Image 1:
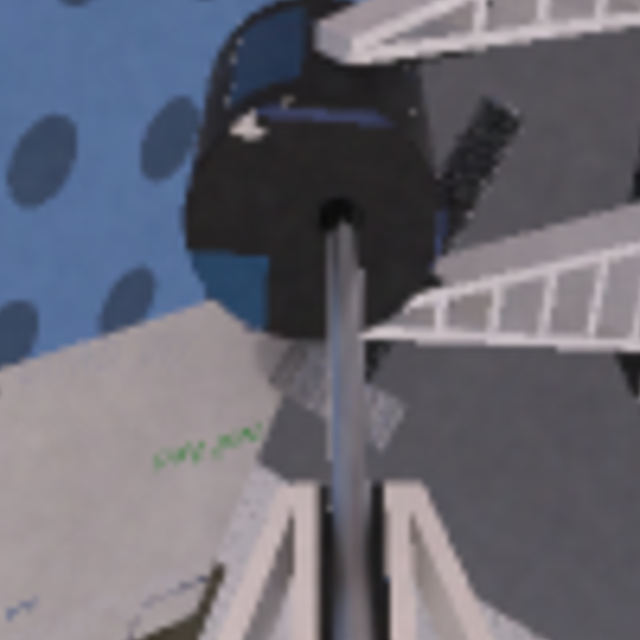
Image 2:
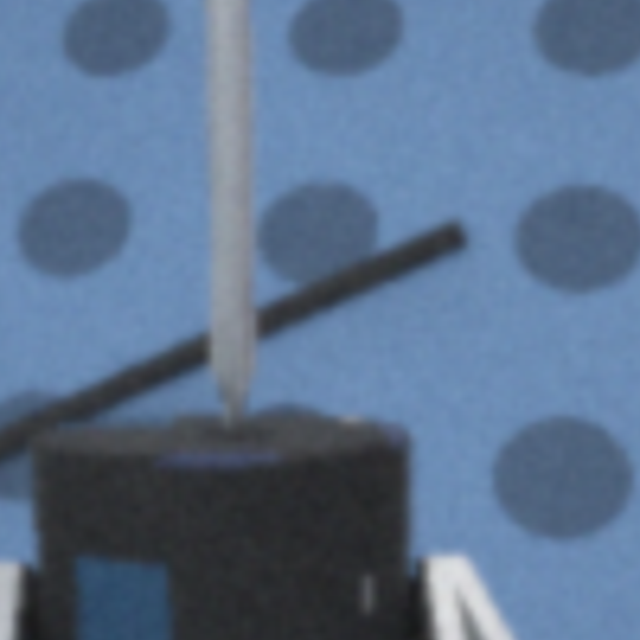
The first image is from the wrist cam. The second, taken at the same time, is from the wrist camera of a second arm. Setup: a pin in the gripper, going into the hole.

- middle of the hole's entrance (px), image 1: (338, 219)
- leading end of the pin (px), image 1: (343, 221)
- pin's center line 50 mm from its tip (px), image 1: (350, 464)
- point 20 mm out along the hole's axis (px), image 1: (339, 299)
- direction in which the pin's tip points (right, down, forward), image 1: [0.00, -0.57, 0.82]
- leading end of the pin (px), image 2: (234, 434)
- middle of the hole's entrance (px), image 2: (236, 435)
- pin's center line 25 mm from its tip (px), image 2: (229, 83)
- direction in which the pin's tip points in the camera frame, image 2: [0.02, 0.98, 0.21]
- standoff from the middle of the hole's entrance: 0.2 mm
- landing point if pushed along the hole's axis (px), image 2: (234, 436)
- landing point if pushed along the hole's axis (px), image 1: (343, 221)
